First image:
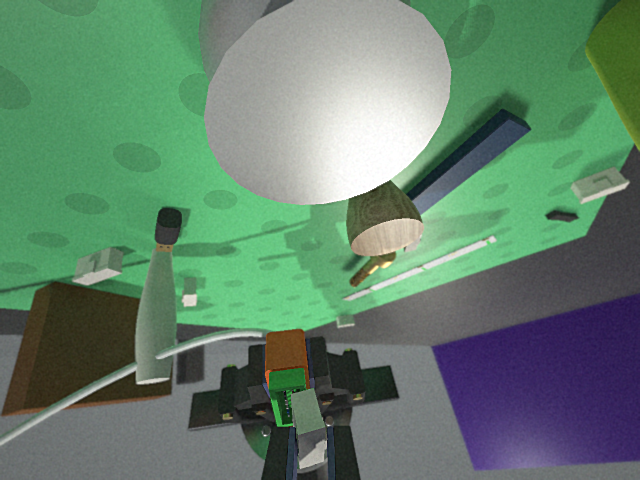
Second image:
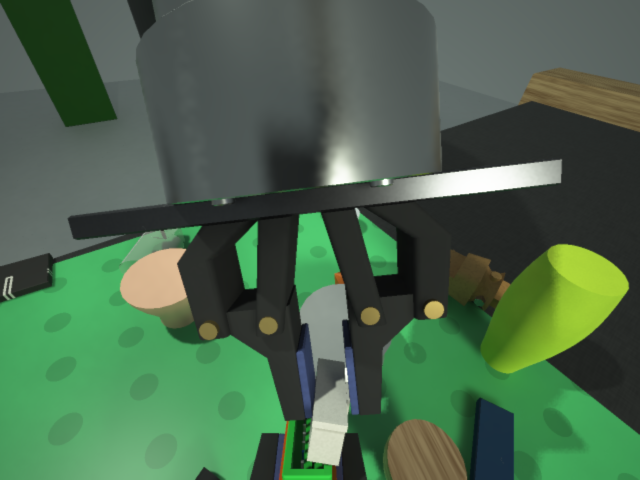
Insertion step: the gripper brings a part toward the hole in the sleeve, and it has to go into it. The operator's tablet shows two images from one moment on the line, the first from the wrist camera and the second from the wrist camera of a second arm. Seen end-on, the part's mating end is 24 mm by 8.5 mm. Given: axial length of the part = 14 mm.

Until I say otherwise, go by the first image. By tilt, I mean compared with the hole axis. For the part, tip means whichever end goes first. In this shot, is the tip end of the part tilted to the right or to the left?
It's tilted to the left.
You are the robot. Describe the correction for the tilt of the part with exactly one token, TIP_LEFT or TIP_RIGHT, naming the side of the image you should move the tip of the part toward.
TIP_RIGHT
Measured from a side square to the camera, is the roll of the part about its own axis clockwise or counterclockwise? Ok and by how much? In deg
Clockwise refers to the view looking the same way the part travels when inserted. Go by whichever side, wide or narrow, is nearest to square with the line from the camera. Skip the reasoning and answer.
clockwise, 5 degrees
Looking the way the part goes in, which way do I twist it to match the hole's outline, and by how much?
Counterclockwise, 3°
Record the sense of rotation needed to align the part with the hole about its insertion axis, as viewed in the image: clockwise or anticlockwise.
anticlockwise
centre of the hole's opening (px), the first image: x=290, y=407
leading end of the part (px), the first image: x=302, y=408
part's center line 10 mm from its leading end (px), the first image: x=309, y=436
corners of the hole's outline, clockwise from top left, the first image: x=275, y=392, x=299, y=388, x=304, y=421, x=282, y=425
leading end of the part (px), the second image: x=324, y=426
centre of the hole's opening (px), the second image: x=308, y=429
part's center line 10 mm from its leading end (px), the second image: x=328, y=399
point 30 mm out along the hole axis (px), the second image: x=307, y=342
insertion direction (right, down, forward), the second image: [0.00, 0.97, 0.24]
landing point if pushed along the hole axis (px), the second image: x=324, y=428
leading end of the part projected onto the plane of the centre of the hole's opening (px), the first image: x=302, y=405
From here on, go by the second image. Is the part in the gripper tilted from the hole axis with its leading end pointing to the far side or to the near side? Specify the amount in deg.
0 degrees
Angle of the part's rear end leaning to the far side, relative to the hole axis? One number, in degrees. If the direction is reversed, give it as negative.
0
